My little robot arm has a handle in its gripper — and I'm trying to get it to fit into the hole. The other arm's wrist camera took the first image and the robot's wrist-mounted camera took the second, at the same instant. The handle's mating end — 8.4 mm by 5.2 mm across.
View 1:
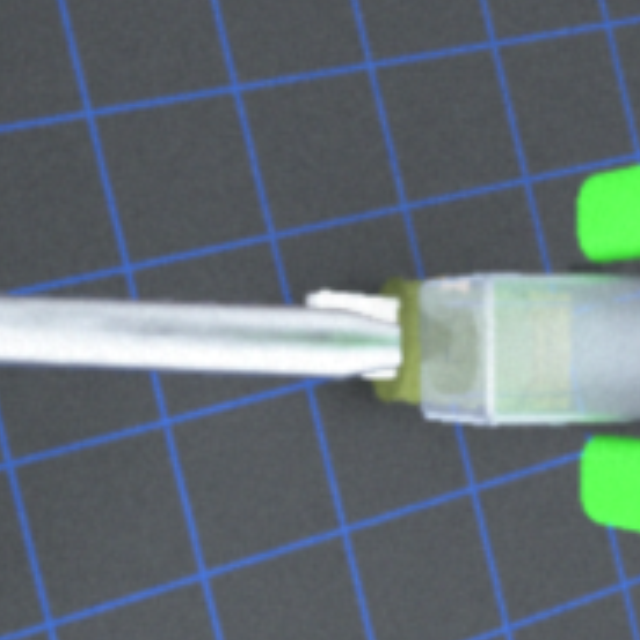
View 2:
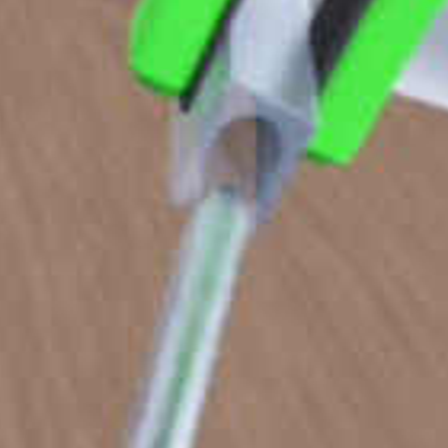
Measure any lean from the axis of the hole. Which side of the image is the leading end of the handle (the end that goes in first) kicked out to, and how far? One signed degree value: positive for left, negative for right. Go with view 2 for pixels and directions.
-10°
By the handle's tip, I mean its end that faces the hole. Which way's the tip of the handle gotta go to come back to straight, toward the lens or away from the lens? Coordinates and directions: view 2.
Away
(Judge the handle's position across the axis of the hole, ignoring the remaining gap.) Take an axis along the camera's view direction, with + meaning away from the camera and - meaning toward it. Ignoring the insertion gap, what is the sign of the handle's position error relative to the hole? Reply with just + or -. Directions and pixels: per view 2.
+
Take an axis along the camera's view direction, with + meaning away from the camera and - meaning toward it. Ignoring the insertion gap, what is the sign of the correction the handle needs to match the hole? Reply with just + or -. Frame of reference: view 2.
-
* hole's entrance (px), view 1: [451, 349]
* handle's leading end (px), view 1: [398, 346]
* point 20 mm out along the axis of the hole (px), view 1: [172, 351]
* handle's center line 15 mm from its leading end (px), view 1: [190, 337]
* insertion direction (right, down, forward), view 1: [0.94, 0.00, 0.33]
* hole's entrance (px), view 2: [240, 163]
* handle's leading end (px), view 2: [221, 204]
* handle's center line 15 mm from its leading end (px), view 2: [191, 315]
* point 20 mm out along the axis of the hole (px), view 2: [240, 266]
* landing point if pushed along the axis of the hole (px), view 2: [222, 191]
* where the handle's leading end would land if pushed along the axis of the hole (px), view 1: [434, 346]
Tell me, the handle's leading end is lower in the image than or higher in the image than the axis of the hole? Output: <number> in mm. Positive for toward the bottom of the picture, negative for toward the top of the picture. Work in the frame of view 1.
0
